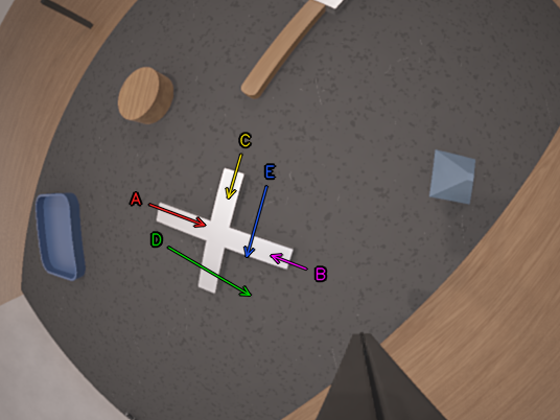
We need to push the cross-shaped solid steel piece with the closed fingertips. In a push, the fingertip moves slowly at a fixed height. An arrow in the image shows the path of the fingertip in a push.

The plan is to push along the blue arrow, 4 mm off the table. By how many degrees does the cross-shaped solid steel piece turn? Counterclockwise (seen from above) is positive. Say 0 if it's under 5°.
-22
